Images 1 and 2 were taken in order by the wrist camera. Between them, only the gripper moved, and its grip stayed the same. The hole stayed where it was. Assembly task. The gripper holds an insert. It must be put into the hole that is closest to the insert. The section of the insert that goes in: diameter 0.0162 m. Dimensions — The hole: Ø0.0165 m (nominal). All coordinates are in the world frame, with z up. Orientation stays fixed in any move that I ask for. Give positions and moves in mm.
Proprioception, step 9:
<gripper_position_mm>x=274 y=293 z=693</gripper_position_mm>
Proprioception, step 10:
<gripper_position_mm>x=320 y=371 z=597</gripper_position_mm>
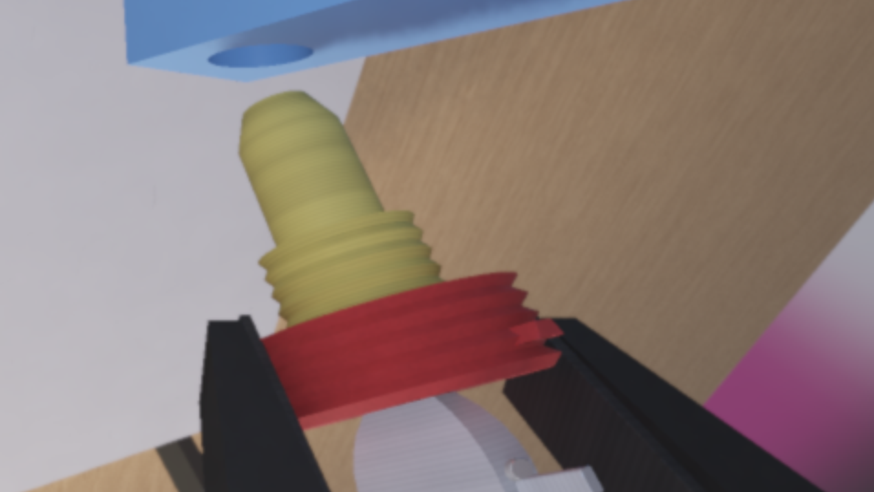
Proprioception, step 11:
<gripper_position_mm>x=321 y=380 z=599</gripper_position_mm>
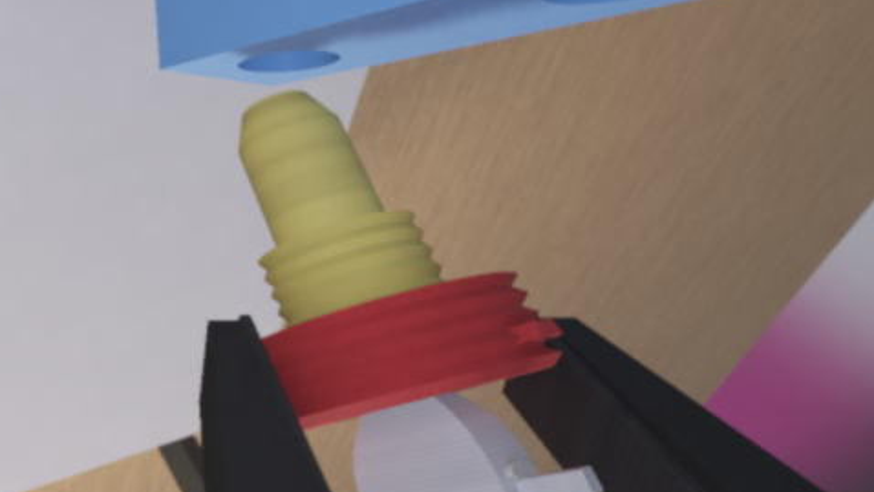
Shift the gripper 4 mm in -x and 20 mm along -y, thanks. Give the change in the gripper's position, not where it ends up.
x=-4 y=-20 z=0
